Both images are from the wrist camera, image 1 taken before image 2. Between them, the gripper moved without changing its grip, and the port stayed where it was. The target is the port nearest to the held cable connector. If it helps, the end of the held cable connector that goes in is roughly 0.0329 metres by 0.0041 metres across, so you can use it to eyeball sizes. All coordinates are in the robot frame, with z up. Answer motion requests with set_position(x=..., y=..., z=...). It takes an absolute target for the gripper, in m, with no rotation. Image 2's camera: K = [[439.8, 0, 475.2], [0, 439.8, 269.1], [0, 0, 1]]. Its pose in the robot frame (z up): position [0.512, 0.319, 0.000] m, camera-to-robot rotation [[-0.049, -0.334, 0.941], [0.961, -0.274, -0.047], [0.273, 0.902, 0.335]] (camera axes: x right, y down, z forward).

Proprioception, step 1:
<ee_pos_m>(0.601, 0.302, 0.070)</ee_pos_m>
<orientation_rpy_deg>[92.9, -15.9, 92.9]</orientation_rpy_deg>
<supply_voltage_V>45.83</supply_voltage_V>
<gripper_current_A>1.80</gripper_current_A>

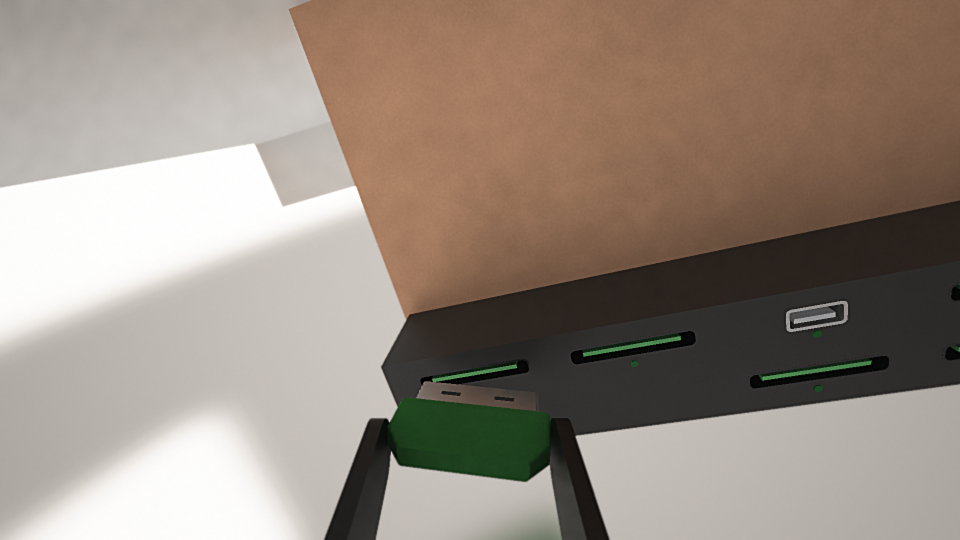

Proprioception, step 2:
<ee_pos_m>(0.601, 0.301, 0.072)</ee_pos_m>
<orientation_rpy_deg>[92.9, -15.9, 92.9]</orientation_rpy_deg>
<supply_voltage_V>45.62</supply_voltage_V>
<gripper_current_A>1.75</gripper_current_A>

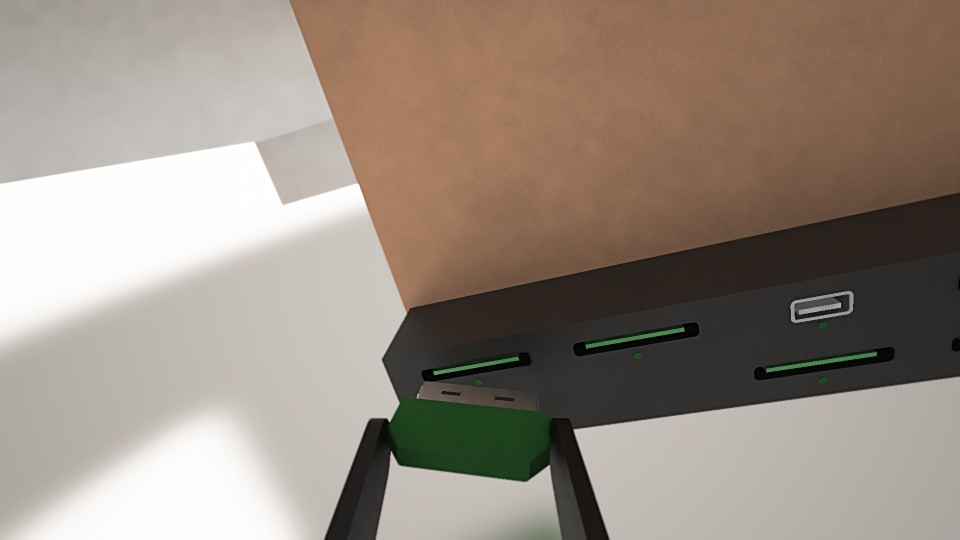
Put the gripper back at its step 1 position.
set_position(x=0.601, y=0.302, z=0.070)
